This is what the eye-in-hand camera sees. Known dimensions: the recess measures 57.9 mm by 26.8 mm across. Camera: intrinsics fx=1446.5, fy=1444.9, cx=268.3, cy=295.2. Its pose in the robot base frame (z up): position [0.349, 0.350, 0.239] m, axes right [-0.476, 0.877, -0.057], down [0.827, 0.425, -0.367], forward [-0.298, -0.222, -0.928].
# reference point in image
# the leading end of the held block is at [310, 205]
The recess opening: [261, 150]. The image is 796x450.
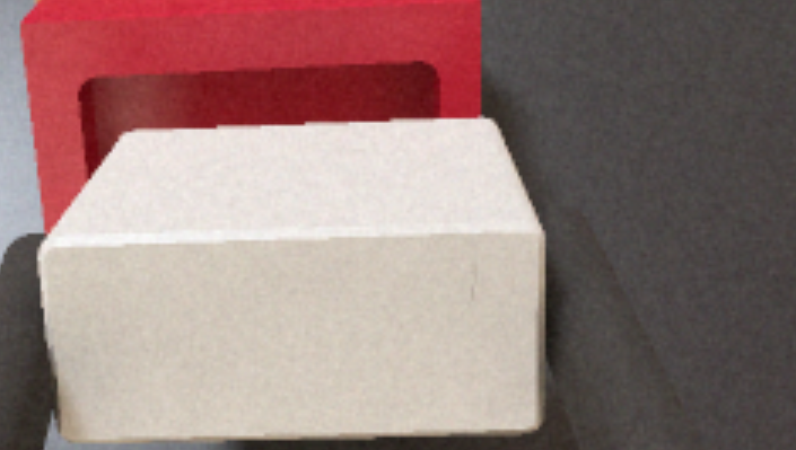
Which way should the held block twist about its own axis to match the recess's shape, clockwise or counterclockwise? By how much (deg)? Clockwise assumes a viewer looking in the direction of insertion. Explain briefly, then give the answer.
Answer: Across its leading end, its midline runs from [131, 211] to [492, 199]
Matched to the recess, that would run from [131, 211] to [492, 199]
So it's rolled about 0°
Answer: 0°
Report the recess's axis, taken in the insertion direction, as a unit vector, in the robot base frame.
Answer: [-0.61, -0.35, -0.72]
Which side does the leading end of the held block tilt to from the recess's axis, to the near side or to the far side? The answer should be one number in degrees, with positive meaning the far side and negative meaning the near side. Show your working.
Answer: Leading end at [310, 205]
50 mm back along its center line: [295, 314]
If it were straight, that would be at [310, 343]
The difference has a component of 28.0 px to the near side
At about 7.71 px/mm, that's 28.0 / 7.71 = 3.6 mm
Its tail end leans asin(3.6 / 50) = 4° that way, so its leading end points to the far side
Answer: 4
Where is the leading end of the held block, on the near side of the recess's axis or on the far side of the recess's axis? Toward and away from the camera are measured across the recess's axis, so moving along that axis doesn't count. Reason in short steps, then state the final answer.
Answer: Leading end at [310, 205], recess at [261, 150]
Gap along the axis ≈ 19.3 mm
Pushed straight in, it lands at [310, 167]
Its miss has a component of 14.5 px to the far side
Scale that way ≈ 5.89 px/mm
Offset = 14.5 / 5.89 = 2.5 mm
Answer: far side
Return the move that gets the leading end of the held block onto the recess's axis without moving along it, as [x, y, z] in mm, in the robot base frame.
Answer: [1.8, -7.9, 2.3]
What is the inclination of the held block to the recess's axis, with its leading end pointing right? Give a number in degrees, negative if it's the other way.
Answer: 2
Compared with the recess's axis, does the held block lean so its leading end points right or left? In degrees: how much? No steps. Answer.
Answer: right, 2°
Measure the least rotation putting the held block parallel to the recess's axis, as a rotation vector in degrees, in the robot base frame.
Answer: [-3, 3, 1]
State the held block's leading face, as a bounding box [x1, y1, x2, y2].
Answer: [124, 122, 492, 285]
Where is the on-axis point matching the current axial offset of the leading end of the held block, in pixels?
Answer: [257, 187]
